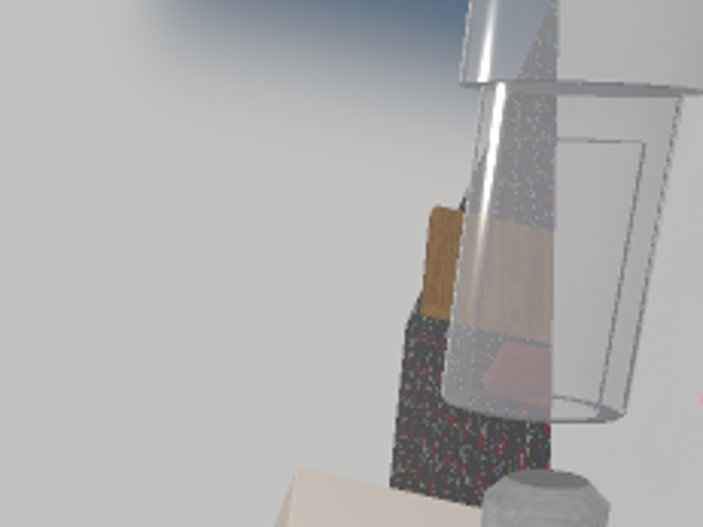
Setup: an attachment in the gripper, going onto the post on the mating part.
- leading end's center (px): (531, 405)
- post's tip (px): (548, 478)
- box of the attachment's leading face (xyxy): [441, 389, 626, 424]
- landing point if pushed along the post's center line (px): (523, 475)
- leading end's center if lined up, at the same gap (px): (557, 408)

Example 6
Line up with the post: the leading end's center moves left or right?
right

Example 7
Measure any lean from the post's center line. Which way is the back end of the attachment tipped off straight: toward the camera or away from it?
The back end is tipped away from the camera.

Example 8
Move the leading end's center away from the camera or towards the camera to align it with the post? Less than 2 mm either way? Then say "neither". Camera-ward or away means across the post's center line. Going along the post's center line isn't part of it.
neither

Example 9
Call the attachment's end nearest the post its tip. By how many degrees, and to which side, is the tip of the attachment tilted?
2.2° to the left

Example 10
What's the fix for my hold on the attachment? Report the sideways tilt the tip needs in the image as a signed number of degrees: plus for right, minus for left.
2.2°
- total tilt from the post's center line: 2.7 degrees
